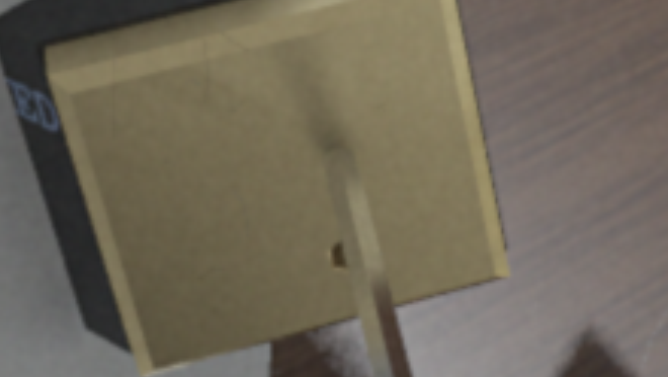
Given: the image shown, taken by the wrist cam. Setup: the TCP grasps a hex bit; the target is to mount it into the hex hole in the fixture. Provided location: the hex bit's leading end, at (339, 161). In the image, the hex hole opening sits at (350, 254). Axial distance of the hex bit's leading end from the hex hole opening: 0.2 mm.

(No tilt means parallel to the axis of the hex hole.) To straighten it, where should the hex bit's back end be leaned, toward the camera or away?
It should be leaned away from the camera.
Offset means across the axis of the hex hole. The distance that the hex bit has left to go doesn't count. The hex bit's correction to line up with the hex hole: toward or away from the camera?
Away
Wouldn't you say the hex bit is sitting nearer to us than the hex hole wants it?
Yes
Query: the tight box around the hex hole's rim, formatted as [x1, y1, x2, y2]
[330, 238, 369, 271]
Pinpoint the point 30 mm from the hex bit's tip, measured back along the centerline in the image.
(391, 370)
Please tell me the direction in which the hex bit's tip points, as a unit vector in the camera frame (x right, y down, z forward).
[-0.25, -0.41, 0.88]
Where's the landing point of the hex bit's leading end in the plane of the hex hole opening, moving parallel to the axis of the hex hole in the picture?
(339, 159)
